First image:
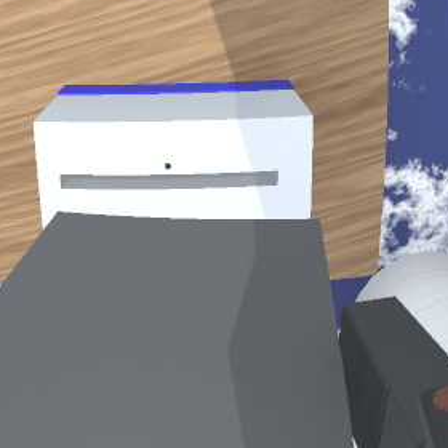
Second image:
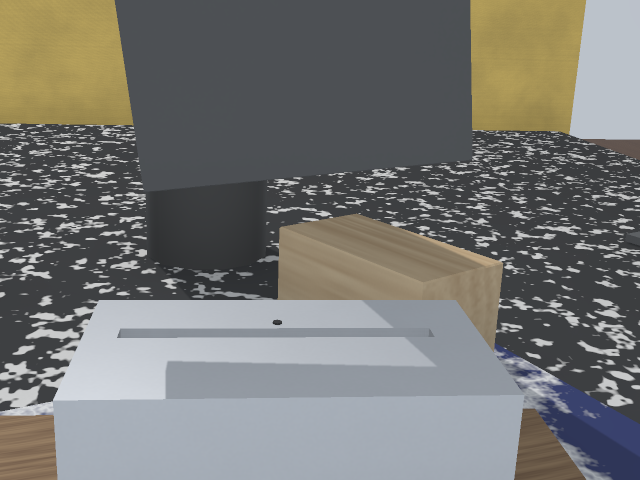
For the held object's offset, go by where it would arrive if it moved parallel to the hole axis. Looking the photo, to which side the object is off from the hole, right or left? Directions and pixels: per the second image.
Right
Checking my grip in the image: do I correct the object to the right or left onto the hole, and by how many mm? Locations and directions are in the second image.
Left, 5.4 mm
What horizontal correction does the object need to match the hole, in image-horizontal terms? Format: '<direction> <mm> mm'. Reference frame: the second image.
left 5.4 mm
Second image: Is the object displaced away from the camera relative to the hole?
Yes
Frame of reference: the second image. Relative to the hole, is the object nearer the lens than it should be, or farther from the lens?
Farther
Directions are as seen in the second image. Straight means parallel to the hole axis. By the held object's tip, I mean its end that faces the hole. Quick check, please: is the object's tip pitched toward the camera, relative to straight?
No
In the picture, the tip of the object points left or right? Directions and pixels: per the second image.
right
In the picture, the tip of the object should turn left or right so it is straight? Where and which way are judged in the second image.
left
